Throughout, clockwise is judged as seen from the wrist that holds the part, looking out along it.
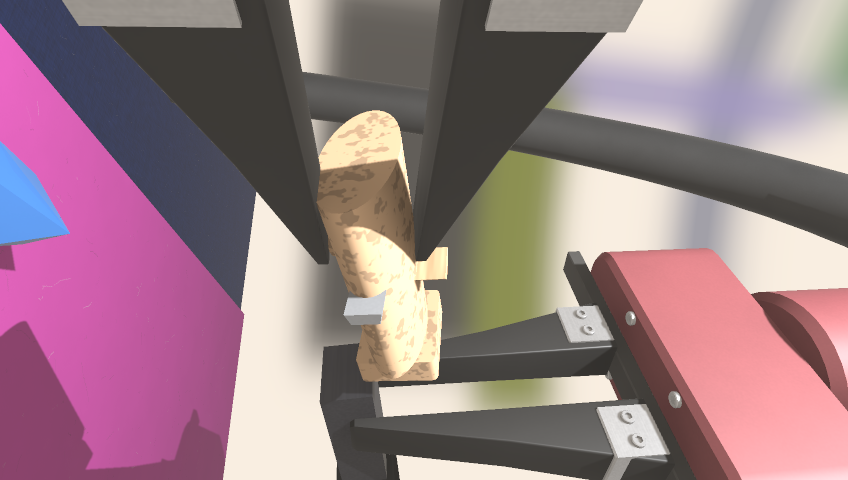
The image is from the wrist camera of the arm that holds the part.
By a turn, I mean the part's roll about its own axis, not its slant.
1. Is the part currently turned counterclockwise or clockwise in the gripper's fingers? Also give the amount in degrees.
9.7° clockwise
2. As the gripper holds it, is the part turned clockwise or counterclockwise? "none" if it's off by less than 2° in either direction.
Clockwise
